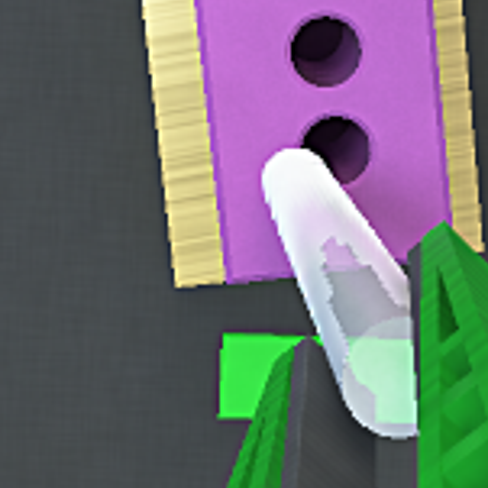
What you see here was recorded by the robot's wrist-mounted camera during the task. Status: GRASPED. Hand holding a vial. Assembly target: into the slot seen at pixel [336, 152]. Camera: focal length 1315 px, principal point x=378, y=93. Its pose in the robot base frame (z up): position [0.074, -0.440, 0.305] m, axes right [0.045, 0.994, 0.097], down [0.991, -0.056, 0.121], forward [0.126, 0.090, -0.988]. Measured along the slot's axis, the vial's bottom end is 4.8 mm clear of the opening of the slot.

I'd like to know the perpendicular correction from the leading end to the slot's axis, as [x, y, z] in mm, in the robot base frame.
[-3.8, 7.9, 0.0]

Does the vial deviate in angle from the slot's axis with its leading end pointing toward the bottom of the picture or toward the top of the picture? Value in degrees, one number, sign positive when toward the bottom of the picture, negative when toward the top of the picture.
+1

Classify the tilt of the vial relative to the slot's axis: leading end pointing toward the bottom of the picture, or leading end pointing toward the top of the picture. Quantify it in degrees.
down, 1°

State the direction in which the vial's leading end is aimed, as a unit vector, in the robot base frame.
[0.01, -0.06, -1.00]

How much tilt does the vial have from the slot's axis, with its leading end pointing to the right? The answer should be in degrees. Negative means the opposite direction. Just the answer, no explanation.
-4

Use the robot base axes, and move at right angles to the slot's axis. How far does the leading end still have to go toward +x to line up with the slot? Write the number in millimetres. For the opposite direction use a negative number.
-3.8

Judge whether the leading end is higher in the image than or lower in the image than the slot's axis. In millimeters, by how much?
lower, 4.2 mm

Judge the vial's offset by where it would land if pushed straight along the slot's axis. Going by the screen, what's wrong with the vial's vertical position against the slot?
It's low

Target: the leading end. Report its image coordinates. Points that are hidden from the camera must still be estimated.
x=294, y=180

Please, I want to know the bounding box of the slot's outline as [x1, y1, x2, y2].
[300, 117, 371, 187]

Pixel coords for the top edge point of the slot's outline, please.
x=336, y=117

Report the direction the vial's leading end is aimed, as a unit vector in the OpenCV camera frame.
[-0.16, -0.11, 0.98]

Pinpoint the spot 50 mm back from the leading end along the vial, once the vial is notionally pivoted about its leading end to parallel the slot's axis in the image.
x=307, y=247
